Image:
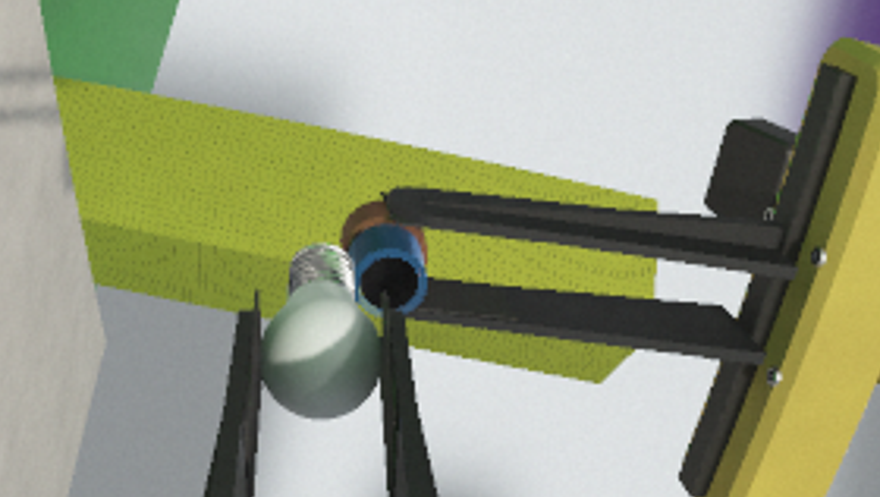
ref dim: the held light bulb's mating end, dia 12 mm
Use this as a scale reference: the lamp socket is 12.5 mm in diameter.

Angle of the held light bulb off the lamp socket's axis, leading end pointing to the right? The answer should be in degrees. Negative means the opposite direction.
+2
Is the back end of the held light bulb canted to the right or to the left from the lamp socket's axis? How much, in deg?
Left, 2°
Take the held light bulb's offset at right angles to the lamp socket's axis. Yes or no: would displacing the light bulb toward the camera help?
No
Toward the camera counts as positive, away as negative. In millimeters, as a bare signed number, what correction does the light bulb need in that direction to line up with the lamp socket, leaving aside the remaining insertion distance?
-19.4
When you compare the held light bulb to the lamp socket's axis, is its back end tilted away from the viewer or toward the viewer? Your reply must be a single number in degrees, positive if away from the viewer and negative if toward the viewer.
+10
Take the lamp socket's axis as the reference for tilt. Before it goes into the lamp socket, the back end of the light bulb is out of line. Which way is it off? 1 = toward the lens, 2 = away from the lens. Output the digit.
2
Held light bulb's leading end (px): [321, 268]
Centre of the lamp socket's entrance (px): [389, 283]
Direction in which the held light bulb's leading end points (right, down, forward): [0.00, -0.59, 0.81]
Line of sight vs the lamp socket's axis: 27°
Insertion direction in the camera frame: [-0.02, -0.45, 0.90]
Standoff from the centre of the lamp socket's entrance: 29.5 mm
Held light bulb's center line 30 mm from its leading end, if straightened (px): [324, 351]
